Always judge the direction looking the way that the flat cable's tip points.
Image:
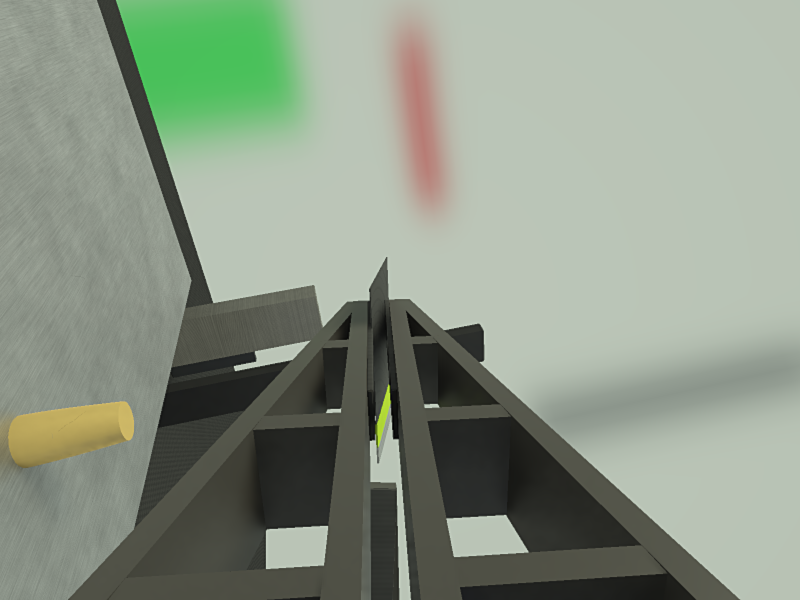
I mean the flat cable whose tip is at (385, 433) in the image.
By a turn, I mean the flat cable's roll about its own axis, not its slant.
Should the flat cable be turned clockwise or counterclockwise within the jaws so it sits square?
Counterclockwise
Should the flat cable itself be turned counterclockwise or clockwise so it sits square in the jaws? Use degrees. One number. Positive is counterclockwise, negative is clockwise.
10
